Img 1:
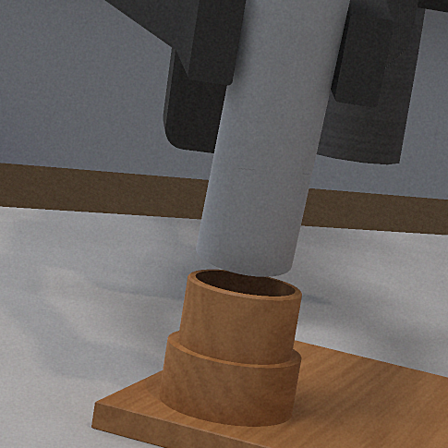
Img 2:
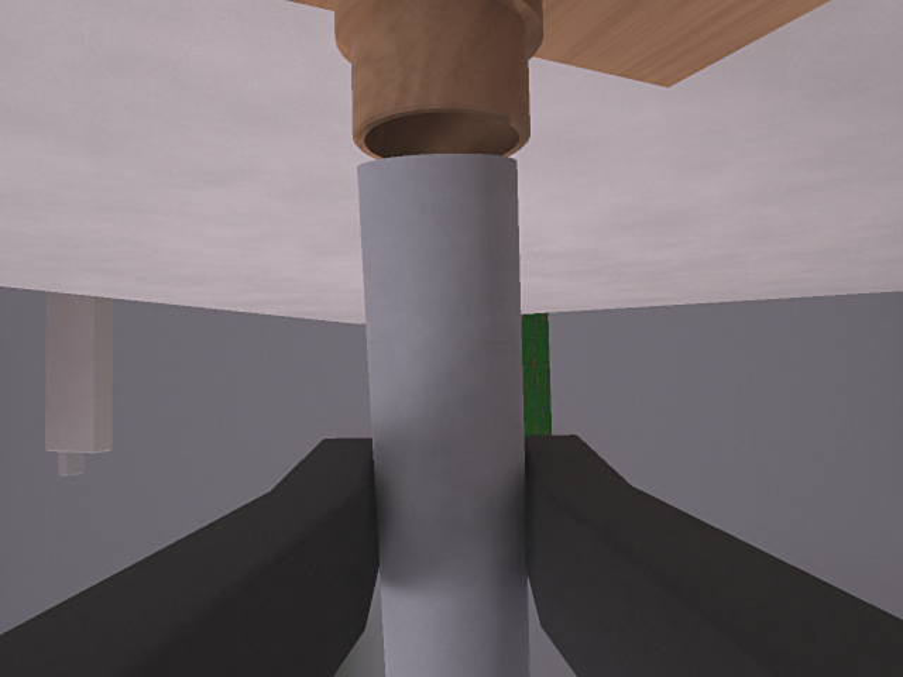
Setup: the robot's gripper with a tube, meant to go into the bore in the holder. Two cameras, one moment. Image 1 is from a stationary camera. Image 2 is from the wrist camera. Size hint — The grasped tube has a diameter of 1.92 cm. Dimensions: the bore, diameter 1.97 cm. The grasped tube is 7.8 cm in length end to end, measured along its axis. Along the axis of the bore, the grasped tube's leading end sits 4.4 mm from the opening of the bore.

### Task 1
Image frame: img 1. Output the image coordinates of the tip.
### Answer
(244, 256)
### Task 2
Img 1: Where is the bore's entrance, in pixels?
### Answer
(245, 283)
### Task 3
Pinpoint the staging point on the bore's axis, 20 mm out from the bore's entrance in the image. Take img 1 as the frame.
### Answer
(261, 182)
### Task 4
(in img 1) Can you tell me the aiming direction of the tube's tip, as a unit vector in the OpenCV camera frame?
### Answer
[-0.21, 0.91, 0.35]
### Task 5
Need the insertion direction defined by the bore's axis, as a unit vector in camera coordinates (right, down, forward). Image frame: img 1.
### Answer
[-0.17, 0.97, 0.18]
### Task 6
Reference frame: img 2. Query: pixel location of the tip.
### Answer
(437, 165)
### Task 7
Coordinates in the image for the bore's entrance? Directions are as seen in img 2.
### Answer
(441, 142)
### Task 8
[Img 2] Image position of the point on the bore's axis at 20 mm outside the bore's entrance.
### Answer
(445, 298)
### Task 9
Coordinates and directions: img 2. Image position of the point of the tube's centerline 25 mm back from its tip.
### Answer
(445, 369)
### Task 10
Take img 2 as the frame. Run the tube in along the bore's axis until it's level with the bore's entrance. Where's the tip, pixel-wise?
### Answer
(436, 130)
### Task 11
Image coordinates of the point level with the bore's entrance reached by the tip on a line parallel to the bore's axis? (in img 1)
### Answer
(240, 278)
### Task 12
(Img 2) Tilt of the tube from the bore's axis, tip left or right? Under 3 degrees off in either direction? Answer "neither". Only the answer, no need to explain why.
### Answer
neither
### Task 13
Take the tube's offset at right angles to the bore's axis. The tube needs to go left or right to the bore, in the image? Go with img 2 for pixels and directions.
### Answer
Right
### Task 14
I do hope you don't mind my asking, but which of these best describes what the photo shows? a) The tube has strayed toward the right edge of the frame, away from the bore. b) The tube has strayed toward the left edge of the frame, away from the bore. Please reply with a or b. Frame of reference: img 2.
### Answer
b
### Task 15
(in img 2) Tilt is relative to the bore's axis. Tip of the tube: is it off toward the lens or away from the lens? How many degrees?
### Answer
Toward the lens, 10°
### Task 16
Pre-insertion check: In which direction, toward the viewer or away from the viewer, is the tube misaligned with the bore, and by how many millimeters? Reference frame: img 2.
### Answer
Toward the viewer, 4.3 mm
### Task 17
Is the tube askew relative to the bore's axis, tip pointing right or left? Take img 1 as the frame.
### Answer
left
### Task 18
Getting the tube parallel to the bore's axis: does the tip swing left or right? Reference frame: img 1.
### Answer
right
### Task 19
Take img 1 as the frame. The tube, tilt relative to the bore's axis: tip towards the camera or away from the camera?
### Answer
away
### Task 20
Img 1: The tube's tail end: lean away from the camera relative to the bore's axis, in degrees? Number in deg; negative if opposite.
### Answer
-10
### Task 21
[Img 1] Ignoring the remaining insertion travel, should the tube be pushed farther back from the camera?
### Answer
No.
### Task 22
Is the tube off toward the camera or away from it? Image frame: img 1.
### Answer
away
